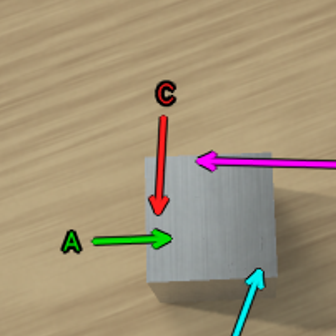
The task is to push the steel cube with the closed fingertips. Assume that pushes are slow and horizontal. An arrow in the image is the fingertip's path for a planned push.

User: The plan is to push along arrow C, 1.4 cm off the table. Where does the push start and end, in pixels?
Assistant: From (163, 117) to (158, 211)

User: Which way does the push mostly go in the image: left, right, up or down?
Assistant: down

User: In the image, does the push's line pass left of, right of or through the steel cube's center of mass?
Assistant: Left of it

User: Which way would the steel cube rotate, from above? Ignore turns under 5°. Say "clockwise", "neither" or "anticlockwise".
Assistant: anticlockwise
